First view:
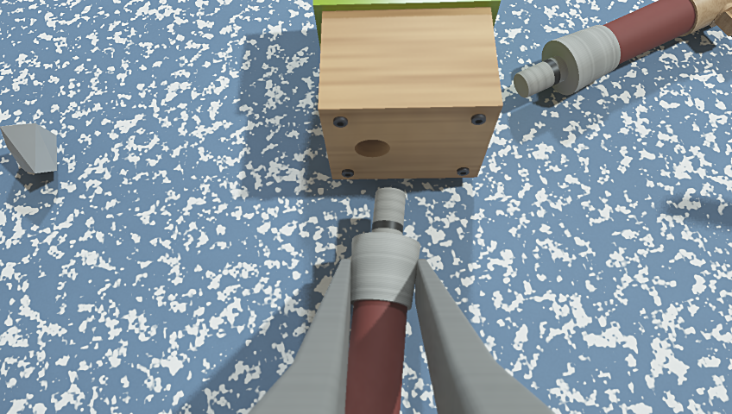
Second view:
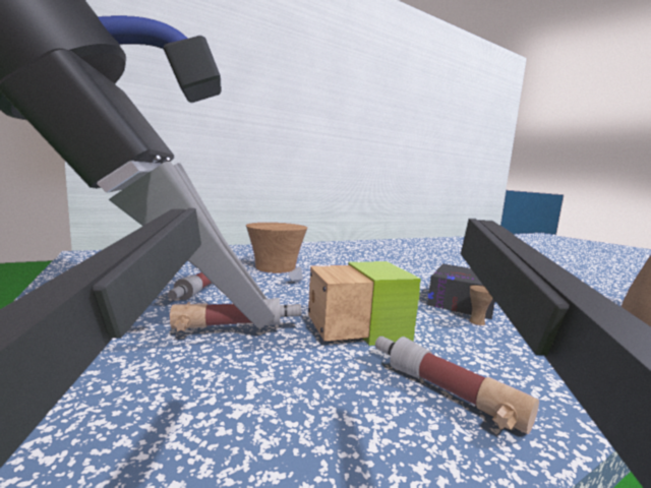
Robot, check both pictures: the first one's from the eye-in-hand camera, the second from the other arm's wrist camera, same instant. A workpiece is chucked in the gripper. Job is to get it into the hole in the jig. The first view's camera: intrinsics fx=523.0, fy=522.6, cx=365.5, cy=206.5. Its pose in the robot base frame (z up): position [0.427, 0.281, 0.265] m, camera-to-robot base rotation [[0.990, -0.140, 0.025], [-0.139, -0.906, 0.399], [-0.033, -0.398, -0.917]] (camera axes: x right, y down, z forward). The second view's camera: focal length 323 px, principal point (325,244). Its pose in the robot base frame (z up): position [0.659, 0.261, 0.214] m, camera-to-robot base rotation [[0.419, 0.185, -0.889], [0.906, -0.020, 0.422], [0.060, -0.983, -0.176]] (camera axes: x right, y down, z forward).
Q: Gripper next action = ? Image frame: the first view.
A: Tilt the workpiece's rear end 6° right and 2° toward the camera, pivoting on its tip. Move the workpiece 5.4 mm left and 8.7 mm toward the camera. Then guide it straight in.
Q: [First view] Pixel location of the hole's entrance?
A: (372,148)
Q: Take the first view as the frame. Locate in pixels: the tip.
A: (390,193)
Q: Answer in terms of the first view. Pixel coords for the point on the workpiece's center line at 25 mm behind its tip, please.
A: (383,272)
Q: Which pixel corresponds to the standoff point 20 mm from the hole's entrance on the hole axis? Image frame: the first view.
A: (372,209)
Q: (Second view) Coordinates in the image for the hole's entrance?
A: (313,296)
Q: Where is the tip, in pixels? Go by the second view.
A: (300,310)
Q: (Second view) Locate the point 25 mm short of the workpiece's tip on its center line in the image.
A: (267,311)
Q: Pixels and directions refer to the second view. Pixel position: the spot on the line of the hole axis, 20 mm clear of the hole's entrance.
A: (288,297)
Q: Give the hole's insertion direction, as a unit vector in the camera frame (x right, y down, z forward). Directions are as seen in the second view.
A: [0.96, 0.01, 0.29]
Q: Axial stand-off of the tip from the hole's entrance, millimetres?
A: 10.9 mm
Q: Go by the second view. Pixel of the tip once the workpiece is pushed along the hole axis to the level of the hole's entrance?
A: (314,309)
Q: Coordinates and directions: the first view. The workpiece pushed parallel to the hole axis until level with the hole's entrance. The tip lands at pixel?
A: (390,162)
